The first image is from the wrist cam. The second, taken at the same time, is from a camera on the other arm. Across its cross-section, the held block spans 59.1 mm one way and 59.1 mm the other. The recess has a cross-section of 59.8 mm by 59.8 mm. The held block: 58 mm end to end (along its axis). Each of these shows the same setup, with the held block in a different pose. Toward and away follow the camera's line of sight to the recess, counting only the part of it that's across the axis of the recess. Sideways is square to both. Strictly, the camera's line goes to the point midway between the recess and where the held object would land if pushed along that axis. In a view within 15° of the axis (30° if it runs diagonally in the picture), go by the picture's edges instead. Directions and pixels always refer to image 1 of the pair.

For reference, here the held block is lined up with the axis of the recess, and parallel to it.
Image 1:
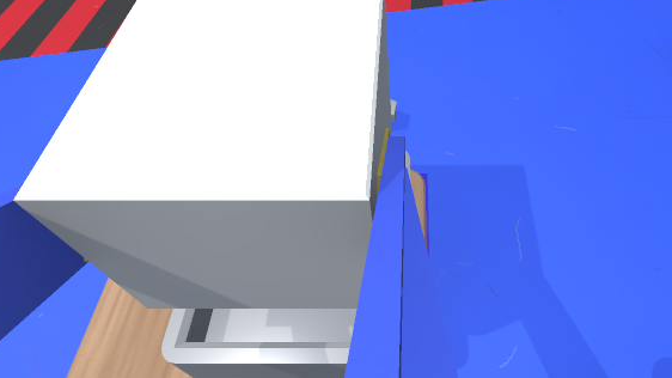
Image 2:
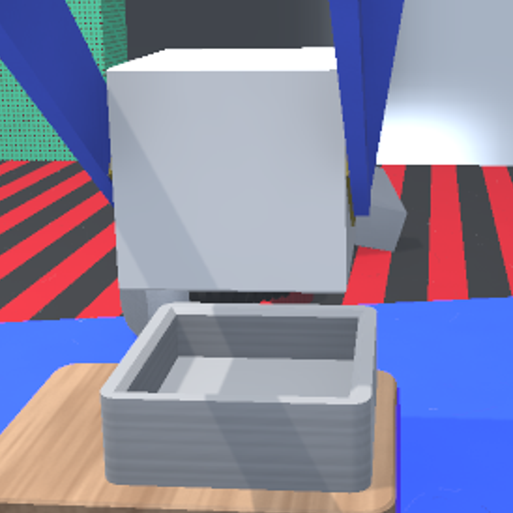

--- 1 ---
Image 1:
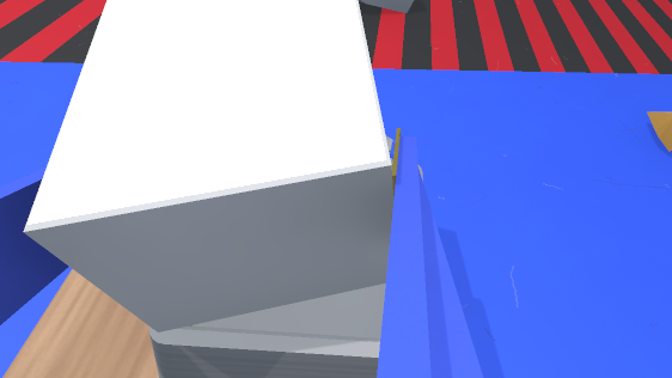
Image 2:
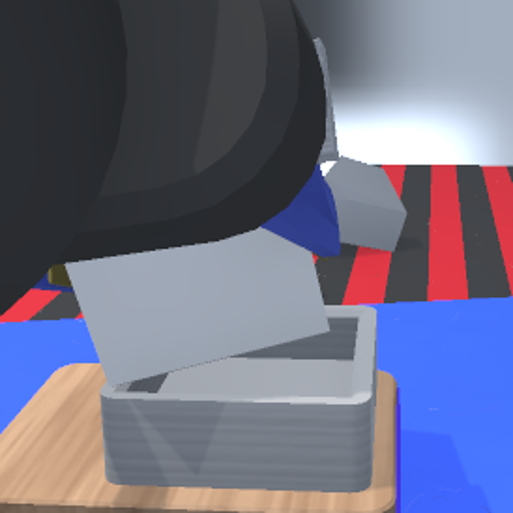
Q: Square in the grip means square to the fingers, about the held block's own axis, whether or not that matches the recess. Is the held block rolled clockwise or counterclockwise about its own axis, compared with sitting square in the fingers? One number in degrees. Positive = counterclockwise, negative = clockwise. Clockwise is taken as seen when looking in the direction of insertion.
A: 12

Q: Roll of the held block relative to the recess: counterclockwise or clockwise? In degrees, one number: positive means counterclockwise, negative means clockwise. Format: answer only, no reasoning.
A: 12
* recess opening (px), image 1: (313, 231)

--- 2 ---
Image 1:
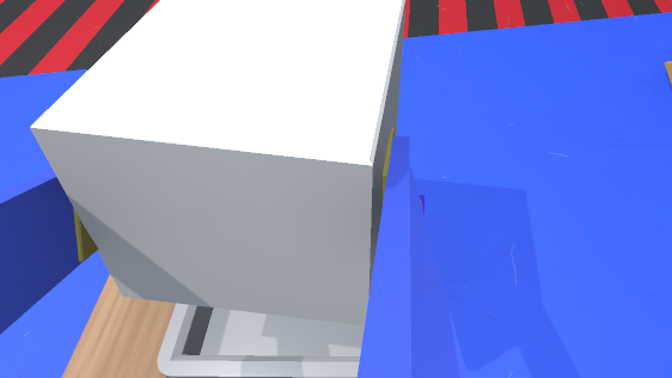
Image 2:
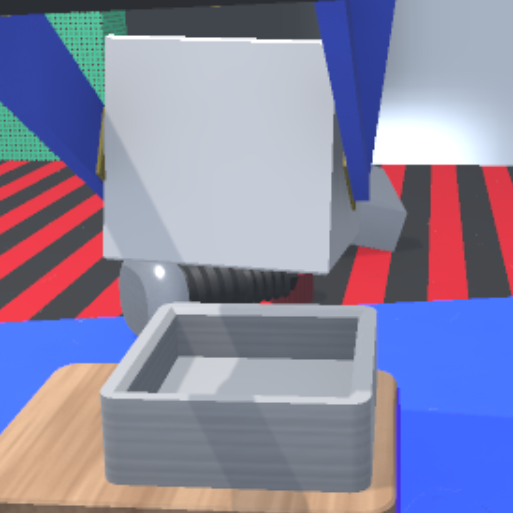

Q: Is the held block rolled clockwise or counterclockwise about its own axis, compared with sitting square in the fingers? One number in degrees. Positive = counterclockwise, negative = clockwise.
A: -5

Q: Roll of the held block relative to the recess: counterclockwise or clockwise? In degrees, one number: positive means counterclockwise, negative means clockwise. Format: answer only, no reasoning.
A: -5
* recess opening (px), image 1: (301, 252)

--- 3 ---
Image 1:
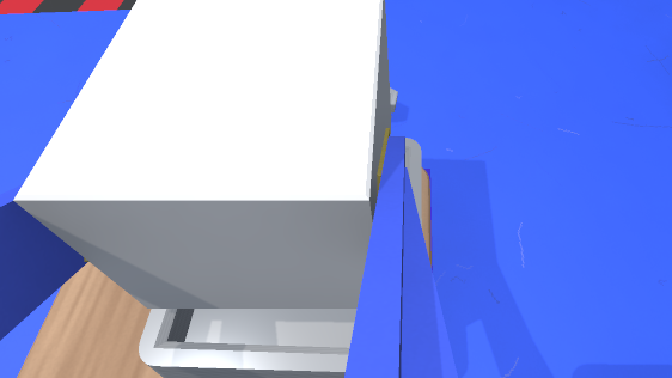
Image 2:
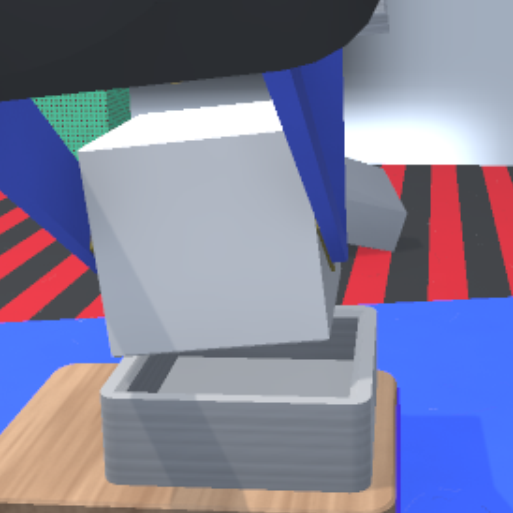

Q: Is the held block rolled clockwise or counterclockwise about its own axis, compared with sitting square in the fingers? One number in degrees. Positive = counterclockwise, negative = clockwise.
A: 0

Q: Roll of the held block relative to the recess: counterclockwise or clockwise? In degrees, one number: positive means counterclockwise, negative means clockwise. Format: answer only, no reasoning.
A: 0
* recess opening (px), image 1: (303, 230)

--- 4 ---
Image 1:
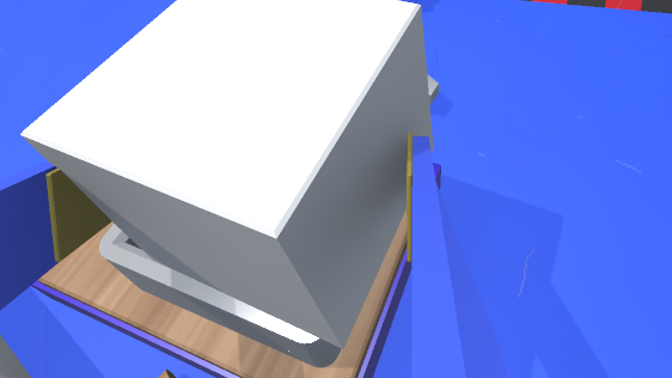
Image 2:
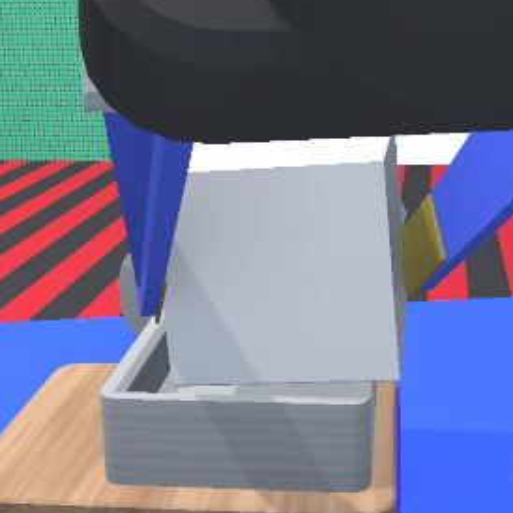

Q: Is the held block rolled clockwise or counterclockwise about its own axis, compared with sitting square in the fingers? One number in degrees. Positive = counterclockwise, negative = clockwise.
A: -22

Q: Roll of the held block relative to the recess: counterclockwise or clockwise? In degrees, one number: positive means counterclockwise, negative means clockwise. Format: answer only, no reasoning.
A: -2
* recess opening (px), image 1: (269, 182)
